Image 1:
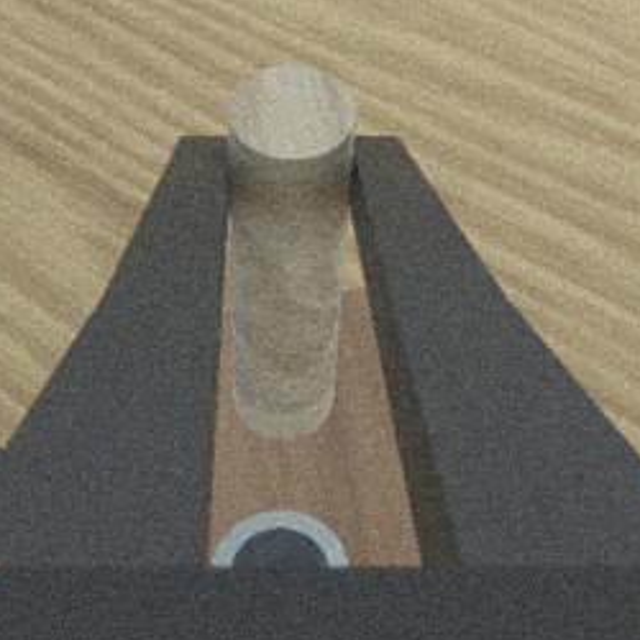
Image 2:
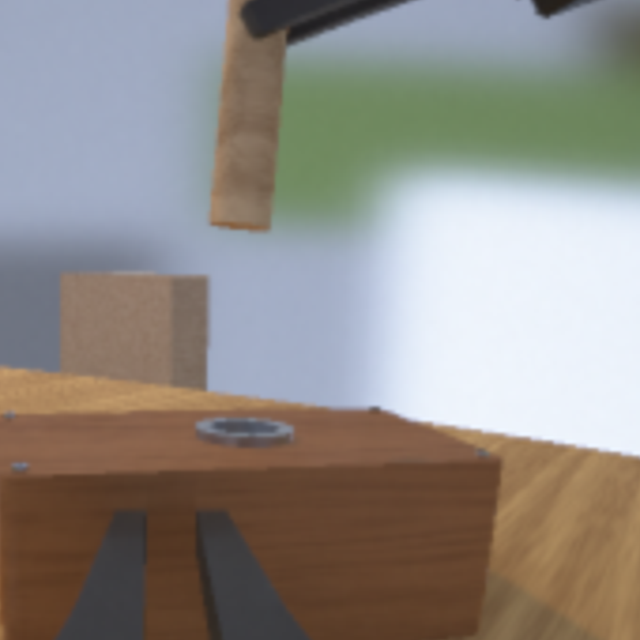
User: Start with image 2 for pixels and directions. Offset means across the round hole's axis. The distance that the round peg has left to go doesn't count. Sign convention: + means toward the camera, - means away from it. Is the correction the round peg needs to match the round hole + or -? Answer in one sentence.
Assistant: The correction is +.

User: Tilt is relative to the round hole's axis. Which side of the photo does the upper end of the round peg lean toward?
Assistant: The right.

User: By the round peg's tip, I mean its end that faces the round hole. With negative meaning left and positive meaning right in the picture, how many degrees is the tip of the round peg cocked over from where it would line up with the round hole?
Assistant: -4.0°

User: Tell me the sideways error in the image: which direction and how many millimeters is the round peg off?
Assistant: Left, 2.9 mm

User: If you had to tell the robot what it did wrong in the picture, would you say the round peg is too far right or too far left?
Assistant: I'd say it's too far left.

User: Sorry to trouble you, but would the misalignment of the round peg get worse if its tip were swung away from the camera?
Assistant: No
